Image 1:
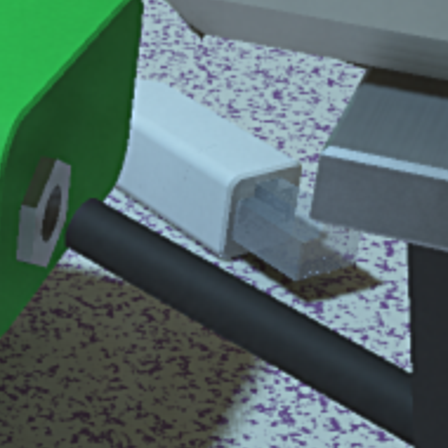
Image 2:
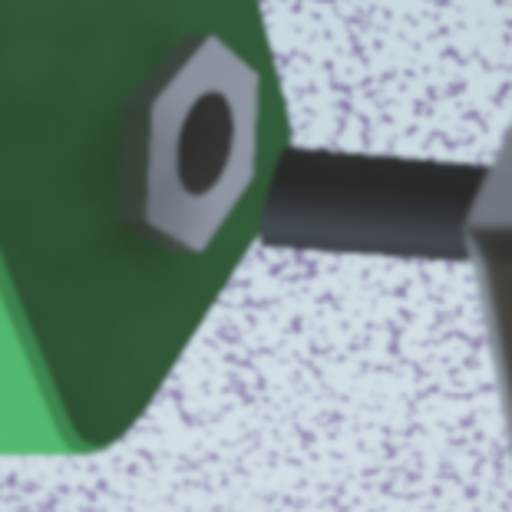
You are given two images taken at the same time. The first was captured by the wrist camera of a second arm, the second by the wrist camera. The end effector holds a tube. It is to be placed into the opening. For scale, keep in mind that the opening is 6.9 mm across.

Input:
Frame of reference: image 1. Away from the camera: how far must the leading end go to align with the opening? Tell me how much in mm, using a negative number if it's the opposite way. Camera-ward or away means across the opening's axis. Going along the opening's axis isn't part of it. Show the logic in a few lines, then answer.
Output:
Image 1: leading end at [81, 223], opening at [51, 214]
Image 2: leading end at [274, 196], opening at [206, 142]
Let g be the gap along the axis, d the offset away from image 1's camera, and s the offset downward in image 1
s ≈ 0.2 mm
In image 1 it looks 3.6 mm out along the axis: 0.97 g + 0.25 d = 3.6
In image 2 it looks 3.5 mm across the axis (down is positive): -0.97 d - 0.22 s = 3.5
Solving: g = 4.7 mm, d = -3.7 mm
Answer: 3.7

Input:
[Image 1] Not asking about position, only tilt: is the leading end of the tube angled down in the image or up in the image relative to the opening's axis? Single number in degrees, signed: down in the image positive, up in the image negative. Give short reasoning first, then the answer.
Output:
Leading end at [81, 223]
30 mm back along its center line: [309, 351]
If it were straight, that would be at [345, 284]
The difference has a component of 73.5 px down in the image
At about 9.25 px/mm, that's 73.5 / 9.25 = 7.9 mm
Its tail end leans asin(7.9 / 30) = 15° that way, so its leading end points up in the image
Answer: -15

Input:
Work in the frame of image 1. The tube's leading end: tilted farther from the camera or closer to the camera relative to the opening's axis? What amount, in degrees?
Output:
10 degrees farther
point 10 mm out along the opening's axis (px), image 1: [134, 233]
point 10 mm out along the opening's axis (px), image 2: [353, 142]
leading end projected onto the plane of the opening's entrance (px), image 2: [206, 196]
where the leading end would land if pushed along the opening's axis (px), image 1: [43, 214]

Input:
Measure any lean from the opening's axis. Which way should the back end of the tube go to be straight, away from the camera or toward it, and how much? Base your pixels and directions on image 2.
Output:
Toward the camera, 17 degrees.

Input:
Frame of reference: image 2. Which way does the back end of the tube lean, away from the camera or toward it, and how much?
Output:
Away from the camera, 17 degrees.
